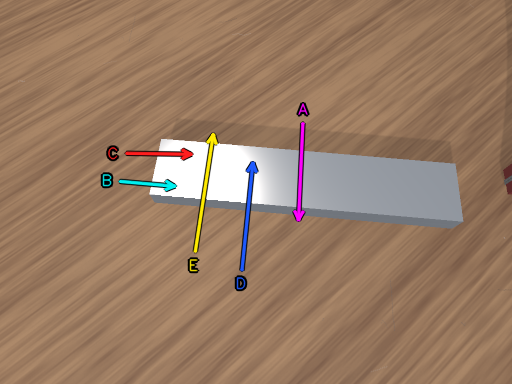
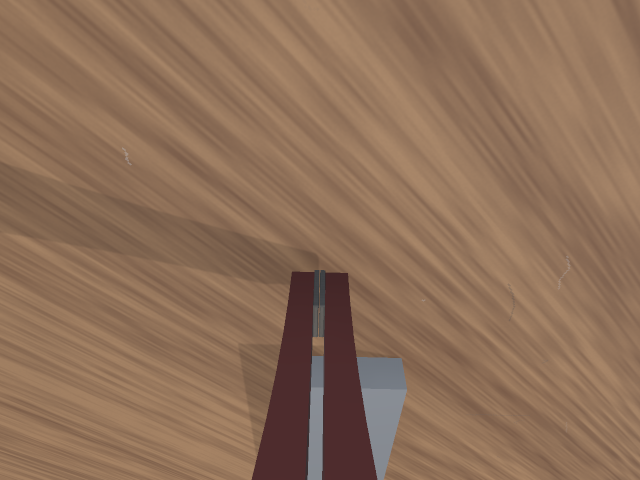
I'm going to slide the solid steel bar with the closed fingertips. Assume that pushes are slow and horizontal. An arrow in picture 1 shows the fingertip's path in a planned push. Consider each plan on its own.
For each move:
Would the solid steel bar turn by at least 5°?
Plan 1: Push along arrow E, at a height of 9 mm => Yes.
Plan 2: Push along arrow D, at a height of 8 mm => Yes.
